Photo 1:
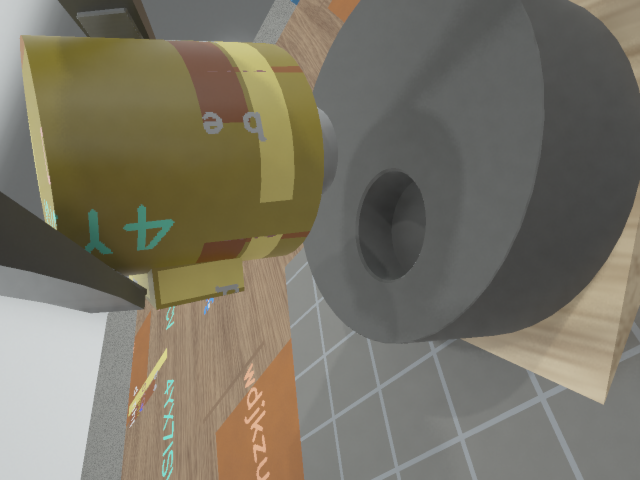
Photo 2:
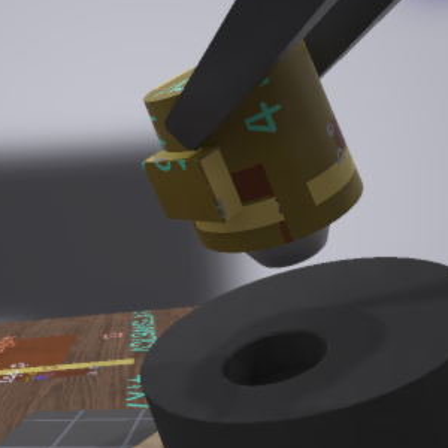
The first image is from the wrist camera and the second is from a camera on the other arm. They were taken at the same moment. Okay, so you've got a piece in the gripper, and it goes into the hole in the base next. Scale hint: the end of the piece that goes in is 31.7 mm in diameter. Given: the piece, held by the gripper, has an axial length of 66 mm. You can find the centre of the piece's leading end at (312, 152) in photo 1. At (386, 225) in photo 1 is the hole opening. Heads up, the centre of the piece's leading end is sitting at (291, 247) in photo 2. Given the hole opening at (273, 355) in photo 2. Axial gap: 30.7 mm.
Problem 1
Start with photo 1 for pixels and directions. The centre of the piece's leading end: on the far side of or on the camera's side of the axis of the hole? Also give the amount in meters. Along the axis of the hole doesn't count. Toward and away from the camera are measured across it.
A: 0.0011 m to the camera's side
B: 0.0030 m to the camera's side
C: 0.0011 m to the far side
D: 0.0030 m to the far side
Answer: B

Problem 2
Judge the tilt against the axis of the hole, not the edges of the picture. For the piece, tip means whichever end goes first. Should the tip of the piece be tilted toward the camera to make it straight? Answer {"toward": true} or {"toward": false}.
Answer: {"toward": true}

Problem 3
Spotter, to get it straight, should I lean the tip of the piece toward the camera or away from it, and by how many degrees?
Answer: Toward the camera, 5°

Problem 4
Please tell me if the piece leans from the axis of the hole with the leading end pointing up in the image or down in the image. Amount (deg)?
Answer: up, 10°

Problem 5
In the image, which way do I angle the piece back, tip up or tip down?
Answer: Tip down

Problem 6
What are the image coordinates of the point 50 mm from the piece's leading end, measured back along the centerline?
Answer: (122, 161)

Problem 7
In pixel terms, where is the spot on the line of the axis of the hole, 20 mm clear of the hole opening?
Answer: (333, 221)

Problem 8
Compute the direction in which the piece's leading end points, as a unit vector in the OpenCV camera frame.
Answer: [0.84, -0.14, 0.53]

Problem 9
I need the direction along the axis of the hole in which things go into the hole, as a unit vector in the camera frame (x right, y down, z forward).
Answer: [0.88, 0.04, 0.48]

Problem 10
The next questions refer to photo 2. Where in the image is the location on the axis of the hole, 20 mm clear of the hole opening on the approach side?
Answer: (255, 300)

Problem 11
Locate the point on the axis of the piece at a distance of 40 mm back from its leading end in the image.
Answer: (248, 141)

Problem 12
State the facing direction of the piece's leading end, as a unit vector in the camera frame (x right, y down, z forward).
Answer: [0.41, 0.86, 0.29]

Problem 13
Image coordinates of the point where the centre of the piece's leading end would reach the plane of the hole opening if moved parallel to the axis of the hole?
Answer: (317, 330)

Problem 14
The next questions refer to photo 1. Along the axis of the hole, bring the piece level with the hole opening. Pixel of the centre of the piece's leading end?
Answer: (400, 165)

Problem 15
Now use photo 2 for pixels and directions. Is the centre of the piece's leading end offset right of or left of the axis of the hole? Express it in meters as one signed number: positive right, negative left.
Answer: 0.0168

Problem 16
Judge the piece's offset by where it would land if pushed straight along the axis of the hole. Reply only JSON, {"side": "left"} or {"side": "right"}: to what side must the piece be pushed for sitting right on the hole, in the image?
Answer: {"side": "left"}
